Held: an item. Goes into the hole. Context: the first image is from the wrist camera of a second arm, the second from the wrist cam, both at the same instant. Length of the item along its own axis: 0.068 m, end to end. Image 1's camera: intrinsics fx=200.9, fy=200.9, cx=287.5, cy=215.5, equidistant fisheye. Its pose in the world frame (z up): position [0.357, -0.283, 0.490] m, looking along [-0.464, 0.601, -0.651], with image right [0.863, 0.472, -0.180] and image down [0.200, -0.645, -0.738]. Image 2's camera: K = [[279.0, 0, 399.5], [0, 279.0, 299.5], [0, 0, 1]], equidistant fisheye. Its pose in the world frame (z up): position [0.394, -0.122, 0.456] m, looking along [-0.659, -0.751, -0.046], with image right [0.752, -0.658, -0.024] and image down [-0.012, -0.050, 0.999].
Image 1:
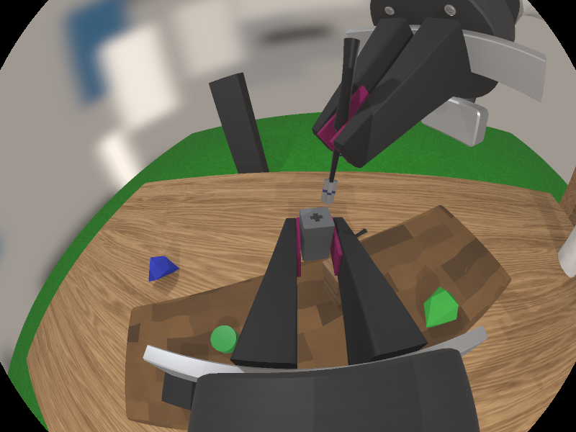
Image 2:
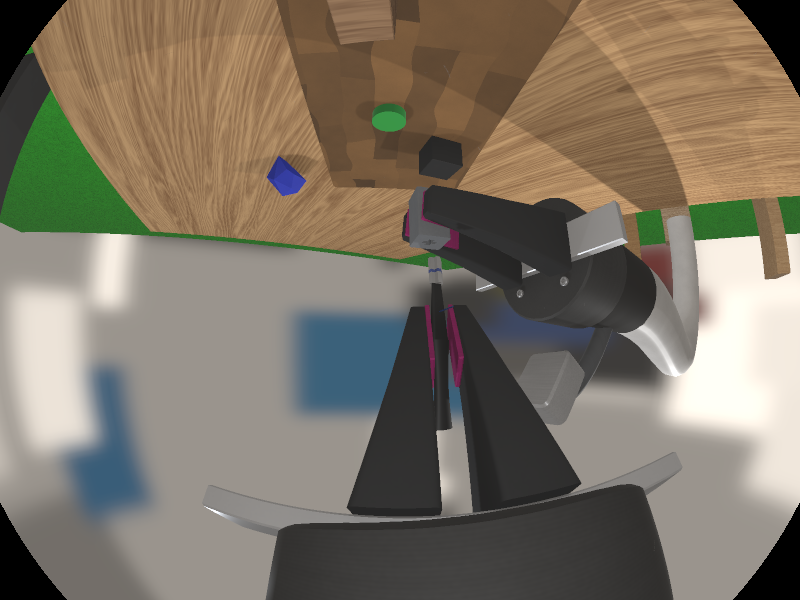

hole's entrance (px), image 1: (316, 217)
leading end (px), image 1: (326, 201)
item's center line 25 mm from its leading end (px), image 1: (336, 149)
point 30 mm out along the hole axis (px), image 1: (320, 159)
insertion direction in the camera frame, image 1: [0.03, 0.76, 0.64]
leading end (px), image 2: (434, 258)
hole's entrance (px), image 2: (429, 242)
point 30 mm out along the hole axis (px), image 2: (432, 310)
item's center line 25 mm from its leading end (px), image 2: (438, 317)
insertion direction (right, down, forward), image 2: [-0.01, -0.98, 0.19]
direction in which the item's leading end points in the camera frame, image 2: [-0.02, -0.96, 0.28]
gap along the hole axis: 9 mm
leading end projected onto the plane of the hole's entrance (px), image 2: (433, 239)
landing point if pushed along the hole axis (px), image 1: (325, 216)
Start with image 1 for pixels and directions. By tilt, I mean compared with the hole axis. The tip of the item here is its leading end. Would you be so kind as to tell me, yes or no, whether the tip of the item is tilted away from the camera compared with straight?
No
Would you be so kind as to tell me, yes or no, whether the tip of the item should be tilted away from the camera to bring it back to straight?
Yes
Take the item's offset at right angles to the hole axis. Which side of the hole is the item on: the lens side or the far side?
the far side
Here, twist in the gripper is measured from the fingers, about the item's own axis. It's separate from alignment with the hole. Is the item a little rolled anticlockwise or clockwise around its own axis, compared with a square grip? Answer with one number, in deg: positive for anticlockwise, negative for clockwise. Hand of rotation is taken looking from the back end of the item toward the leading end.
-32
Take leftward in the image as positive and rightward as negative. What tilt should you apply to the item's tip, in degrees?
-5°
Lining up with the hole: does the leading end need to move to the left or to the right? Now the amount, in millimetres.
4 mm left
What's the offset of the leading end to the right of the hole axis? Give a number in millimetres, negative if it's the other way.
4
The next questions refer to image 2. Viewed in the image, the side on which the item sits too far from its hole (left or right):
Right
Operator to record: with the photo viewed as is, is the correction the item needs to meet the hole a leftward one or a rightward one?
Leftward
